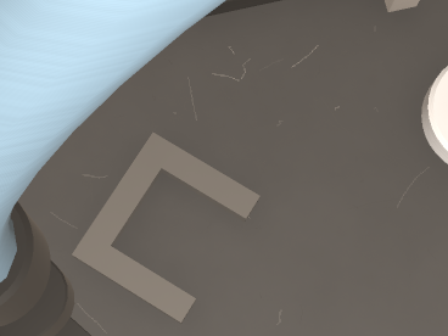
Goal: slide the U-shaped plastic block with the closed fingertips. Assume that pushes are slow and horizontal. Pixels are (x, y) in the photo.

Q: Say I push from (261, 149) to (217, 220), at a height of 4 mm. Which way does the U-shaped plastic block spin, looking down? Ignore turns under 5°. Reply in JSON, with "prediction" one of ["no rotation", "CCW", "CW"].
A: {"prediction": "CW"}
